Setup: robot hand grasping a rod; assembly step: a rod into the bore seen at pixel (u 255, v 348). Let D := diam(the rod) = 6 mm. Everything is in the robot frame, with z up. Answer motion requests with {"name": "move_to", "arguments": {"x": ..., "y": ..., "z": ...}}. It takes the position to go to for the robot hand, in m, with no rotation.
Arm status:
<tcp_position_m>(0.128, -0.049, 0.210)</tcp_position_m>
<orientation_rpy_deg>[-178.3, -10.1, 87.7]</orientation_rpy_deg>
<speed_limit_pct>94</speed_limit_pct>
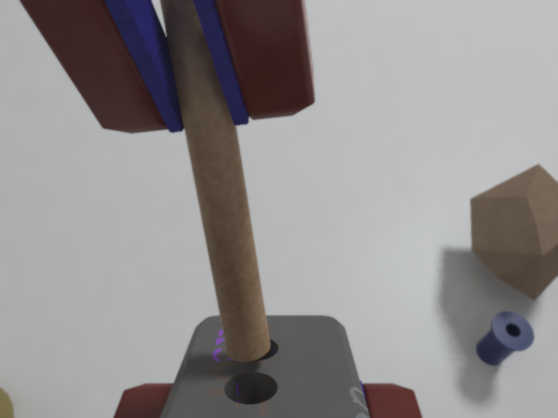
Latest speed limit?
94%
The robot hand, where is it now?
(0.128, -0.049, 0.210)
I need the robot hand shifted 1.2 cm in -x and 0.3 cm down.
{"name": "move_to", "arguments": {"x": 0.116, "y": -0.049, "z": 0.207}}
